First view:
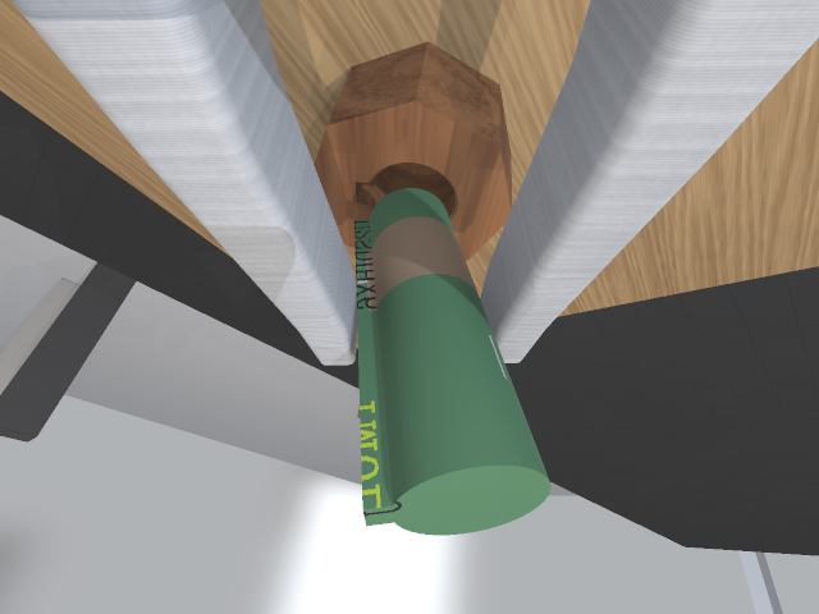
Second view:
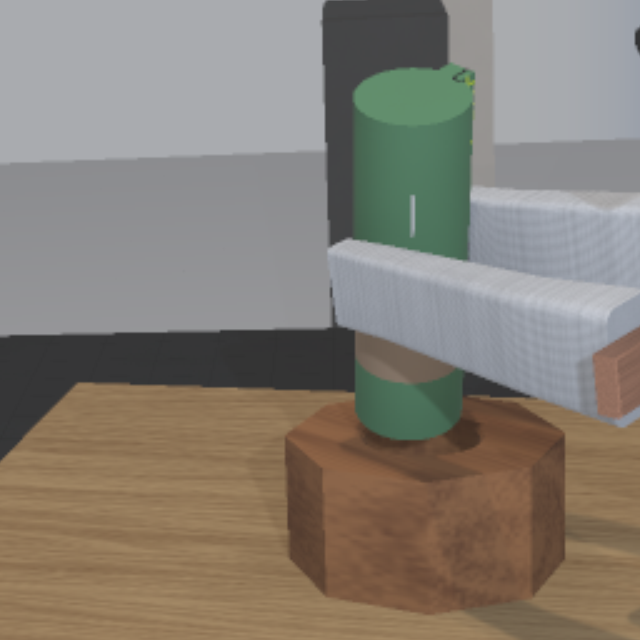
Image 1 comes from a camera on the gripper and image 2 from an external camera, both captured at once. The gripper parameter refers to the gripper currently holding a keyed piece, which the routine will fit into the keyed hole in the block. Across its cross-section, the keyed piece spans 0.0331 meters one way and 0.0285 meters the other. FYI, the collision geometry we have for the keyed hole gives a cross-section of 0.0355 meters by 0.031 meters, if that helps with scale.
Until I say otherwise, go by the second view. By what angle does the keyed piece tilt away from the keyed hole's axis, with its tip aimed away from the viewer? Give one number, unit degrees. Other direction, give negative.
20
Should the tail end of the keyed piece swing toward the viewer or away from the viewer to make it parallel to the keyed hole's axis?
Away
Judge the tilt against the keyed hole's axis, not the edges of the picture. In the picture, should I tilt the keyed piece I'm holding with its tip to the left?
No
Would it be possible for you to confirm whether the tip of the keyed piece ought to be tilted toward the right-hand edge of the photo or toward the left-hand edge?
It ought to be tilted toward the right-hand edge.
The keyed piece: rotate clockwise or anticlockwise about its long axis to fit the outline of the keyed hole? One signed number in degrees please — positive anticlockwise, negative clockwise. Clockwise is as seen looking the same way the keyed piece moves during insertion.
-4
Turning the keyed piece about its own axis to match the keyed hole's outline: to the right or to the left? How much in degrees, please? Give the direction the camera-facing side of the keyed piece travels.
Left, 4 degrees
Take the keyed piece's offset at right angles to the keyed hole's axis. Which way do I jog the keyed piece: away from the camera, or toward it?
toward
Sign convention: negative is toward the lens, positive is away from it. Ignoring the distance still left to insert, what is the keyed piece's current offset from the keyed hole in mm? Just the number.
3.2
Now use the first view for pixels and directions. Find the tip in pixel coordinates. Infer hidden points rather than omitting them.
(408, 225)
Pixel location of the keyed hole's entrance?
(411, 202)
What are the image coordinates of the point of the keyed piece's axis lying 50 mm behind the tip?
(430, 323)
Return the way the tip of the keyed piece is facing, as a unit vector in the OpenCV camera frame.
[-0.12, -0.66, 0.74]
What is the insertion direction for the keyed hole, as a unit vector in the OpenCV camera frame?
[0.13, -0.83, 0.55]
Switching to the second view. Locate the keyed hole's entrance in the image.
(421, 435)
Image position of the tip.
(408, 407)
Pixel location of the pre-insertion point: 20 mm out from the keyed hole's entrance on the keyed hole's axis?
(420, 364)
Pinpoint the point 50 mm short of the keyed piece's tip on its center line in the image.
(410, 253)
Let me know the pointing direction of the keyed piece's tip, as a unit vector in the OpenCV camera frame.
[0.10, 0.82, 0.56]
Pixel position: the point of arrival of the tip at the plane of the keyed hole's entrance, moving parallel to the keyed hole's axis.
(408, 431)
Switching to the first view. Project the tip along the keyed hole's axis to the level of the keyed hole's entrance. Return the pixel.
(411, 212)
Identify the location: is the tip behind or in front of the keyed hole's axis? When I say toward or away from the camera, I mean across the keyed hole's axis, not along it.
Behind
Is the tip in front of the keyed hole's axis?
No
